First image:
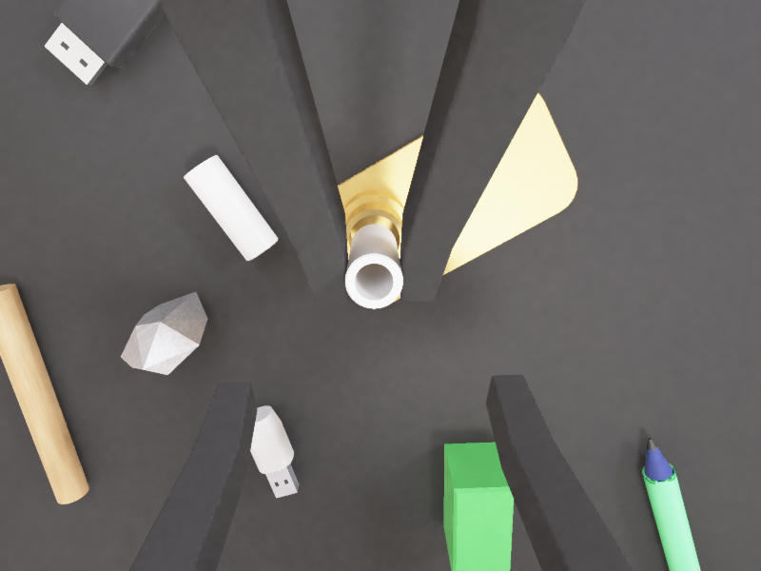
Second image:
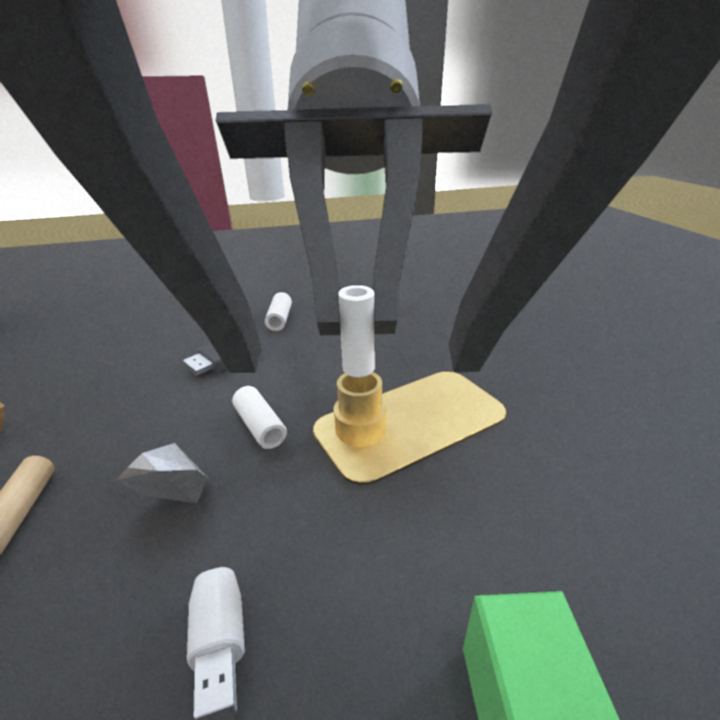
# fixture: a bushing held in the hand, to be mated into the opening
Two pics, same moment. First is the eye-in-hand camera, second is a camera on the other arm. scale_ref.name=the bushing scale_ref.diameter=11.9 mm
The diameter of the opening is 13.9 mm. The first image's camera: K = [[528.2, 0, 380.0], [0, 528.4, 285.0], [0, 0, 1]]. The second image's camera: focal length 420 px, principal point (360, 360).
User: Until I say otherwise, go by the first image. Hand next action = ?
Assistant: It's lined up and straight, so slide it straight in.
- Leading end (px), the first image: (373, 246)
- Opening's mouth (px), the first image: (374, 240)
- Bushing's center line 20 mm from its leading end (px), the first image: (374, 267)
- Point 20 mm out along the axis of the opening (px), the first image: (374, 259)
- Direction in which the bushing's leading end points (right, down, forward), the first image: [-0.01, -0.31, 0.95]
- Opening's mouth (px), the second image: (359, 382)
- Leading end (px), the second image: (358, 367)
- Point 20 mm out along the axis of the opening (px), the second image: (358, 336)
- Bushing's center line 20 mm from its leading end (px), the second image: (357, 320)
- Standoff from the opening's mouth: 6.7 mm
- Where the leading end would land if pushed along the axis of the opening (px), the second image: (359, 382)
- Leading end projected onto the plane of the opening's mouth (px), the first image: (373, 240)
